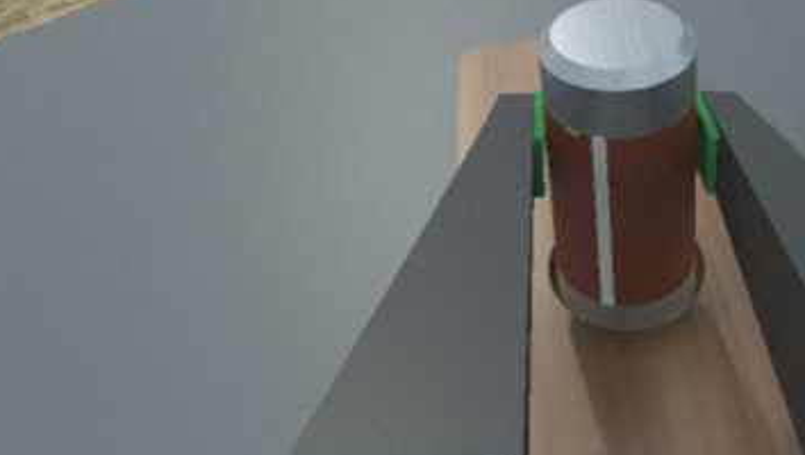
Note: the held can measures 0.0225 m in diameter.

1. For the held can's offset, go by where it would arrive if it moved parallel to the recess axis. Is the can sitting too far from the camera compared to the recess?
No
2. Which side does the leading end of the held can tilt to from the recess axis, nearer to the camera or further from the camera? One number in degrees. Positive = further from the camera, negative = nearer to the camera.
0
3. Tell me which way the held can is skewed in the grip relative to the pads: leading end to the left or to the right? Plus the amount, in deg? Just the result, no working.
right, 4°
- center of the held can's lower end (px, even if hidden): (626, 281)
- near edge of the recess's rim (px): (628, 330)
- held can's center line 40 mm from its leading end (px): (618, 84)
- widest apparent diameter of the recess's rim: 157 px
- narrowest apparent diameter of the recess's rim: 123 px
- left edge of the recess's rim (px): (547, 265)
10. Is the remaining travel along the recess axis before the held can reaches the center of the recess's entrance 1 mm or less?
no
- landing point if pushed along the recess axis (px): (627, 295)
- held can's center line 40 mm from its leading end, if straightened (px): (618, 84)
